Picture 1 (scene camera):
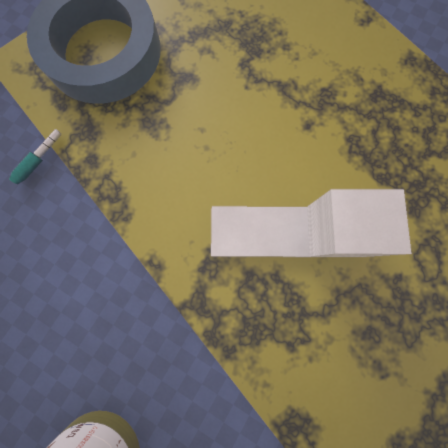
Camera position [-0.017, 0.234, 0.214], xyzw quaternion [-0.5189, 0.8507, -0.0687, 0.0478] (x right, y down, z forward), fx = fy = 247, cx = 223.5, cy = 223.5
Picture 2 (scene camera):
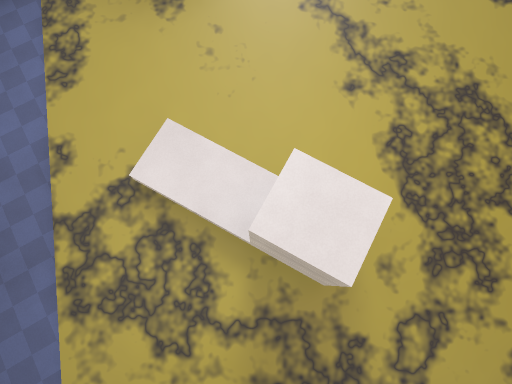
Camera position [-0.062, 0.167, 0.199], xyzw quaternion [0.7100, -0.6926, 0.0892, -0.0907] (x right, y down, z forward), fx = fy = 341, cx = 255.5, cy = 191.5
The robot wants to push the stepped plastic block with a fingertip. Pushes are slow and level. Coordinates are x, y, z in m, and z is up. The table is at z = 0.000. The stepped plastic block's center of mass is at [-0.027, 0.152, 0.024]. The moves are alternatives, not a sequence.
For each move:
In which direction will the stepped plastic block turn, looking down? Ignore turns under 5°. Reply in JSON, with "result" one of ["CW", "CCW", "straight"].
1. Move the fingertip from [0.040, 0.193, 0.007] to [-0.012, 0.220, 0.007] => {"result": "CCW"}
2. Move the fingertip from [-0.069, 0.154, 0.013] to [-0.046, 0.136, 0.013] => {"result": "CCW"}
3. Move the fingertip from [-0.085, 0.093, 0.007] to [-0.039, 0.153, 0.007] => {"result": "CW"}
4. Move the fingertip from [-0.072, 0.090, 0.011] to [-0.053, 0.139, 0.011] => {"result": "CW"}
